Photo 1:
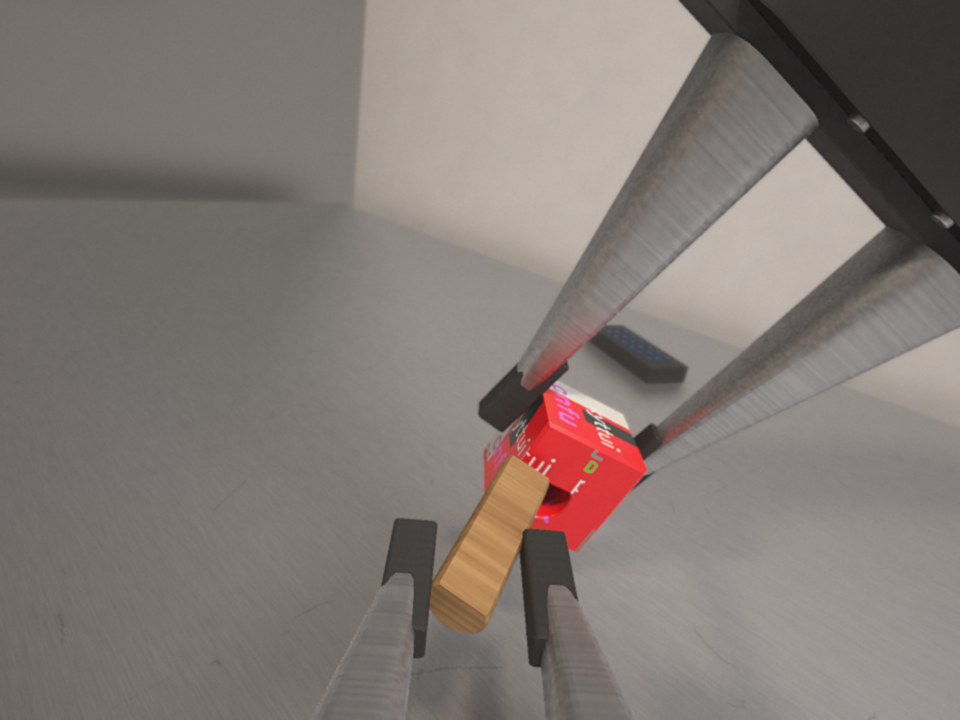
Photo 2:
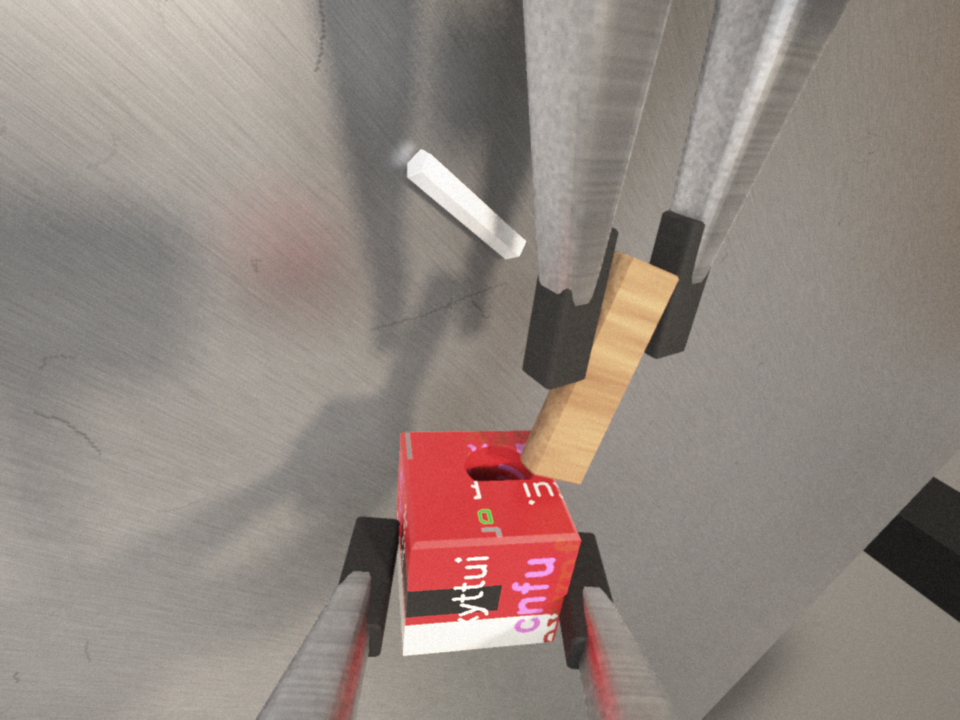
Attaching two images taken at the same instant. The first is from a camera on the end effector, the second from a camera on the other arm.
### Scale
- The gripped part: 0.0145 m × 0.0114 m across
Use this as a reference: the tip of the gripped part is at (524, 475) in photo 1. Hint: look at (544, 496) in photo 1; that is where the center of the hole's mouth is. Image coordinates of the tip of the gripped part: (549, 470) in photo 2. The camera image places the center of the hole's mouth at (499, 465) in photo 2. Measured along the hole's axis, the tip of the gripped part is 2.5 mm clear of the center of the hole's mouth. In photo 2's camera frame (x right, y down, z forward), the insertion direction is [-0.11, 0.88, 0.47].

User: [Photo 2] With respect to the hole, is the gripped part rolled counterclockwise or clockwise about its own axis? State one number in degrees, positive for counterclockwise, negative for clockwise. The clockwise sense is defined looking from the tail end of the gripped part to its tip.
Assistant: 4
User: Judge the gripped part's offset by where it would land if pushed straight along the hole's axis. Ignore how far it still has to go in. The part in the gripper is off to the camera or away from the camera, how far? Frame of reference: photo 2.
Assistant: To the camera, 1 mm.
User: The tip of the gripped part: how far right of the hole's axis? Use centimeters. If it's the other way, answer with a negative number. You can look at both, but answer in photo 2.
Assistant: 1.1
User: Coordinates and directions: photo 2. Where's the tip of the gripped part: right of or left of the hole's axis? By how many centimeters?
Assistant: right, 1.1 cm
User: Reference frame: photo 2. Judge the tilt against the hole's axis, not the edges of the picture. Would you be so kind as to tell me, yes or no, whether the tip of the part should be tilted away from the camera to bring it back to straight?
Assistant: Yes
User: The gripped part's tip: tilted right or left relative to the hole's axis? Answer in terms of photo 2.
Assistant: left
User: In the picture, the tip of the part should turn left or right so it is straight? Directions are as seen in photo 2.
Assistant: right
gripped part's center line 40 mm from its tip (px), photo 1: (472, 578)
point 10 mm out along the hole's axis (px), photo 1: (547, 519)
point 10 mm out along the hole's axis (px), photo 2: (504, 429)
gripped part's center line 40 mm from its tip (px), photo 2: (626, 304)
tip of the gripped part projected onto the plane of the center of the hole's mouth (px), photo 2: (547, 479)
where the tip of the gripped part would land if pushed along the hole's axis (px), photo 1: (524, 469)
